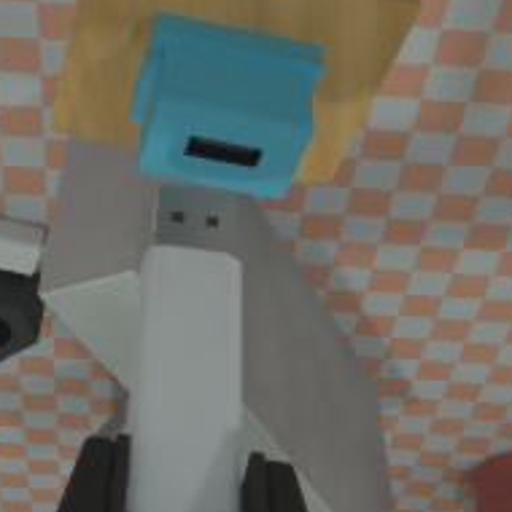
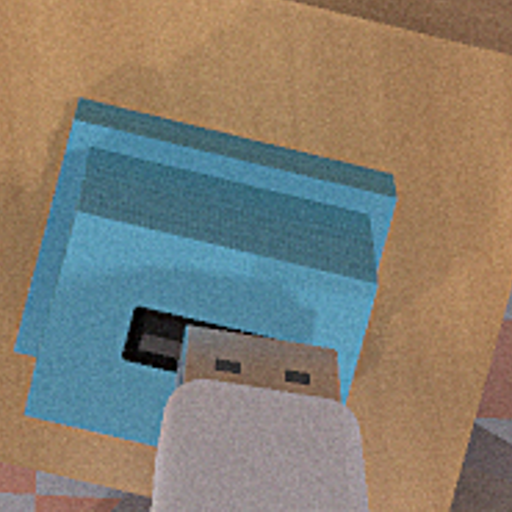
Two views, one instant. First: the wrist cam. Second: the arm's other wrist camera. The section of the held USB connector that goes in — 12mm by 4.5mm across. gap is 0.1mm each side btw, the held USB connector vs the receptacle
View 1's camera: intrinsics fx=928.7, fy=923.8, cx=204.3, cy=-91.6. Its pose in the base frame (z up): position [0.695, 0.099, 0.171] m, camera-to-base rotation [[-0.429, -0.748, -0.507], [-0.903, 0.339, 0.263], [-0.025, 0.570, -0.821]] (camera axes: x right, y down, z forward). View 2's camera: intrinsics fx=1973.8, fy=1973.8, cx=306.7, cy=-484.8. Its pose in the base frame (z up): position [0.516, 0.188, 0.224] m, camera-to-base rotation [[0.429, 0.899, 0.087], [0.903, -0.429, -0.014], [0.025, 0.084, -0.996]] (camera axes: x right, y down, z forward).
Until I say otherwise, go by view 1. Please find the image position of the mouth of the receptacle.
(223, 152)

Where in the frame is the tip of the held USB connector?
(194, 196)

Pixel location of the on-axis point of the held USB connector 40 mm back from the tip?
(180, 469)

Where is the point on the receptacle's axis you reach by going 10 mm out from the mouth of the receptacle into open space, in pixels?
(223, 203)

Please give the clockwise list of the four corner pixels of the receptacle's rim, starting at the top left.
(190, 135), (264, 149), (255, 168), (183, 154)

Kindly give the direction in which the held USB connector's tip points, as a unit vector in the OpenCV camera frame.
[0.03, -0.59, 0.81]

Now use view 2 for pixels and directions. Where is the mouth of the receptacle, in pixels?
(200, 349)

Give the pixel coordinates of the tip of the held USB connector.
(256, 363)

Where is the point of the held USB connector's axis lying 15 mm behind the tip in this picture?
(257, 468)

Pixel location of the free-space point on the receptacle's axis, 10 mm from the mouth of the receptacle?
(197, 416)

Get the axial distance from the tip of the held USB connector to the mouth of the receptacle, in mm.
7.0 mm

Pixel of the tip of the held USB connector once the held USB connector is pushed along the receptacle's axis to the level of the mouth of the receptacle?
(256, 319)

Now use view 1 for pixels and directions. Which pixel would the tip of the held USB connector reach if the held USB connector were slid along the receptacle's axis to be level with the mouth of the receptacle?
(195, 161)

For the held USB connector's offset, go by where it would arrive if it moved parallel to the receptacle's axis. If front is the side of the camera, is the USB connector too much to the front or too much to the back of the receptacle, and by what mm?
Too much to the back, 2.6 mm.

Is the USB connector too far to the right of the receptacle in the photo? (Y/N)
N

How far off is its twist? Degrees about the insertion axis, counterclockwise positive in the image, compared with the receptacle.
+4.4

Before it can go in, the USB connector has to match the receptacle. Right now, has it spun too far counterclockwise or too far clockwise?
counterclockwise

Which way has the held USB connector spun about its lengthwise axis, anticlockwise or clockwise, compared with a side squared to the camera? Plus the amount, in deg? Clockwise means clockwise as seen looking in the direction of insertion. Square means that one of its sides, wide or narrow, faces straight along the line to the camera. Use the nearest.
Clockwise, 8.1°

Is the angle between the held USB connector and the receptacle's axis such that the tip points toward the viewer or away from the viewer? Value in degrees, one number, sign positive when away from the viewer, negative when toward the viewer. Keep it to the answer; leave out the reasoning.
-1.2
